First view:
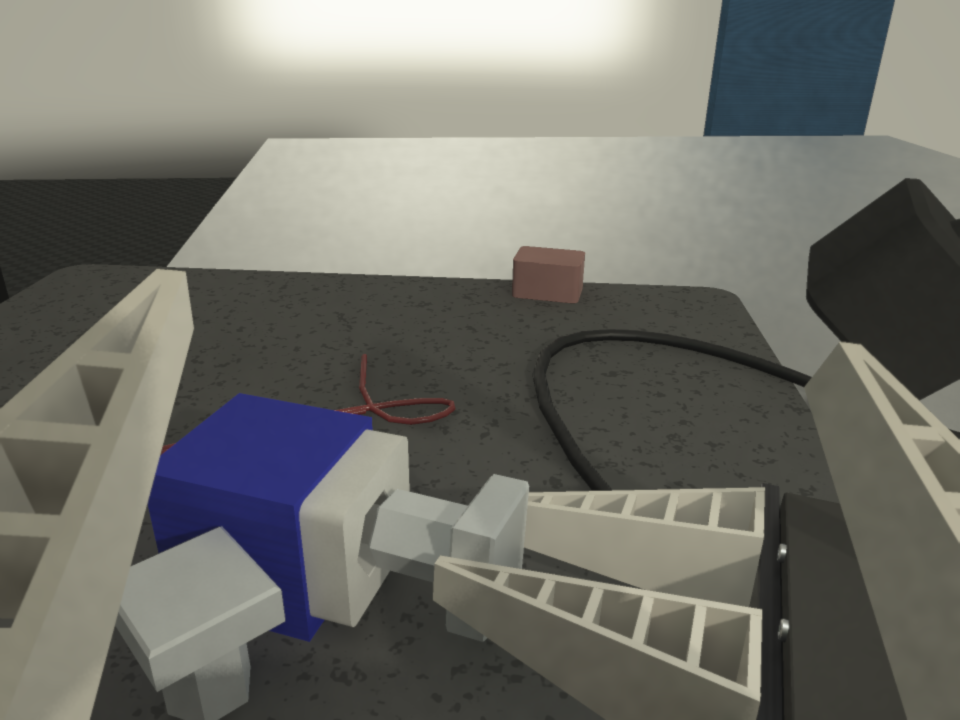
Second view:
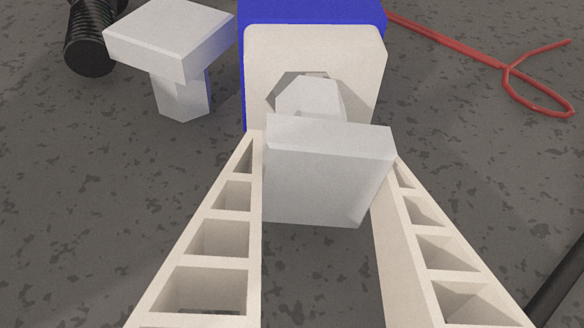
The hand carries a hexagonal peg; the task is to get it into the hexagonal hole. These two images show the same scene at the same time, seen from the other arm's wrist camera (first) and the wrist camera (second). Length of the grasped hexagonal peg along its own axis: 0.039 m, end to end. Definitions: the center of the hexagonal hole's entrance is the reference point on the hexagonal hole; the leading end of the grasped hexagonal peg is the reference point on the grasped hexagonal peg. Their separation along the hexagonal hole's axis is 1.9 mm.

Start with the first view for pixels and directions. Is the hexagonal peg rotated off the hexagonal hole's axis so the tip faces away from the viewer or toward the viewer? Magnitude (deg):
Away, 2°
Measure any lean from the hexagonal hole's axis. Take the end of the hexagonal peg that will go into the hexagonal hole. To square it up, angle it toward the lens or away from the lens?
Toward the lens
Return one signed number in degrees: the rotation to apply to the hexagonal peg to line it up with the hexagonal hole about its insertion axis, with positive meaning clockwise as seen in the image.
-7
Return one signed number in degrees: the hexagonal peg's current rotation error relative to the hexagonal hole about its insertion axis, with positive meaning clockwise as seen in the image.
7
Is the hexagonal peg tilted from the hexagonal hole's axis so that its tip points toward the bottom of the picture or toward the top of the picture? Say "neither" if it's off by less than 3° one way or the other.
neither
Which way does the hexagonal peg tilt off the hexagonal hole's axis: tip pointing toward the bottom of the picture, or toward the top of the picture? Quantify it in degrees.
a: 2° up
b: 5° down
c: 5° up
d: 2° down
a
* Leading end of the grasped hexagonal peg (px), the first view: [385, 527]
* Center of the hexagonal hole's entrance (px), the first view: [376, 533]
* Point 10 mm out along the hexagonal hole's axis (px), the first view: [407, 540]
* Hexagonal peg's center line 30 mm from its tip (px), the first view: [479, 551]
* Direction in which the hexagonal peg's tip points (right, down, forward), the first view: [-0.94, -0.17, 0.30]
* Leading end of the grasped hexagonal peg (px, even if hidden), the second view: [310, 100]
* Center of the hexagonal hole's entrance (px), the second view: [303, 99]
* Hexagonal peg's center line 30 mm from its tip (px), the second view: [316, 168]
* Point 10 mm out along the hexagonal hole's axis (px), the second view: [306, 119]
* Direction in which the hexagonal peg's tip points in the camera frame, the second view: [-0.03, -0.75, 0.67]
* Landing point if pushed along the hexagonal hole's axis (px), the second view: [309, 96]
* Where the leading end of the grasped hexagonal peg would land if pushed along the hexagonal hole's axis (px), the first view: [379, 525]
